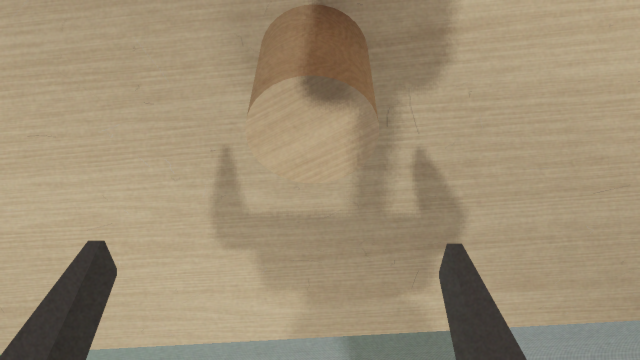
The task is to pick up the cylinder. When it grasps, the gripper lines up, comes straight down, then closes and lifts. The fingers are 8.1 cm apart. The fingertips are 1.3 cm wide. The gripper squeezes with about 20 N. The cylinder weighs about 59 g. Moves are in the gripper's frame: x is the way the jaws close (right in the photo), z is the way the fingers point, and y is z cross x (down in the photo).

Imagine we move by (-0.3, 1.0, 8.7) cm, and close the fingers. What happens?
It's held firmly, and lifts cleanly.

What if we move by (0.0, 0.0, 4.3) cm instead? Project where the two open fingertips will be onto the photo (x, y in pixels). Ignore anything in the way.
(155, 145) and (417, 147)

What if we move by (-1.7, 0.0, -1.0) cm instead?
(22, 289) and (377, 292)
